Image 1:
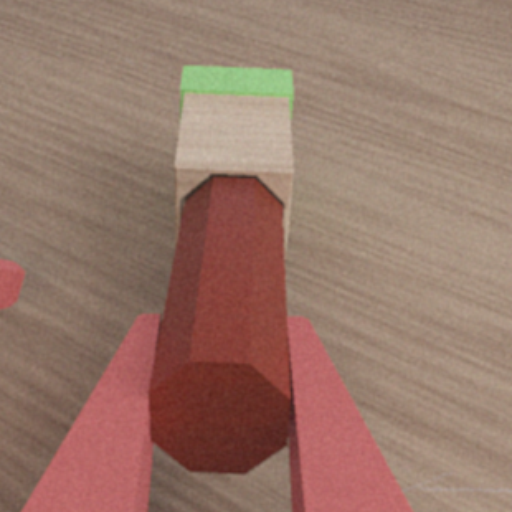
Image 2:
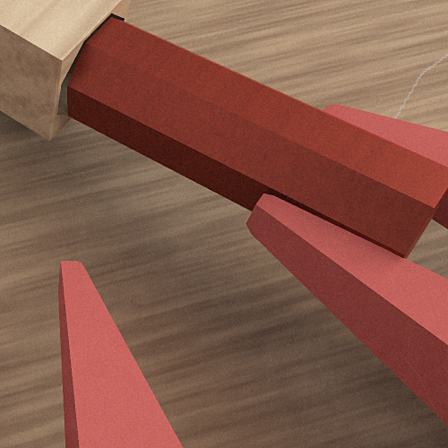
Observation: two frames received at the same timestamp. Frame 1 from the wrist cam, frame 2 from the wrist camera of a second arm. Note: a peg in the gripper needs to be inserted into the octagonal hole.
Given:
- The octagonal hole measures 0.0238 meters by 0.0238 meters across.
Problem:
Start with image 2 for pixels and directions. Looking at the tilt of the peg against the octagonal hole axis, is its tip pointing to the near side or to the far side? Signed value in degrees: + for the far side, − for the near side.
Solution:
6
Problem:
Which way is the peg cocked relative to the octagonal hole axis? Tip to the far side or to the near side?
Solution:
Far side
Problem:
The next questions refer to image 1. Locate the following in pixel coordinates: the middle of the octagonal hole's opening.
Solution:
(231, 219)
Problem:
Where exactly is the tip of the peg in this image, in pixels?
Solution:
(232, 223)
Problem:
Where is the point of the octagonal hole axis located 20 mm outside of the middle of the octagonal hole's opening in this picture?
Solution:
(229, 270)
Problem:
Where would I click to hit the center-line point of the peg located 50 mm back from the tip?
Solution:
(224, 343)
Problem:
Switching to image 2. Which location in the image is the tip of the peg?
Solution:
(97, 69)
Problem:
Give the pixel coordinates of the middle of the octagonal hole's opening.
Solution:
(90, 66)
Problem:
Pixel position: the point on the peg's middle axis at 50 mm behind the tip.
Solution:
(311, 172)
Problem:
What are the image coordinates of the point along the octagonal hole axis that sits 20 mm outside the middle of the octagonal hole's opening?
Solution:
(169, 111)
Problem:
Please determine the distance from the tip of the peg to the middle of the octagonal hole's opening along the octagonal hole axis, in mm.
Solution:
1.6 mm
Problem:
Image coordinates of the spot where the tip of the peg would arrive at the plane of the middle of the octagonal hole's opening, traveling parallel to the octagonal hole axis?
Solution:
(91, 65)
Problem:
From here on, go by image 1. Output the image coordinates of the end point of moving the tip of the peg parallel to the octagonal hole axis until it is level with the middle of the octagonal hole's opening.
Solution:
(232, 219)
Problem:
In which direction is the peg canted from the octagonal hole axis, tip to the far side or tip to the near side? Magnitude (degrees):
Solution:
Far side, 7°
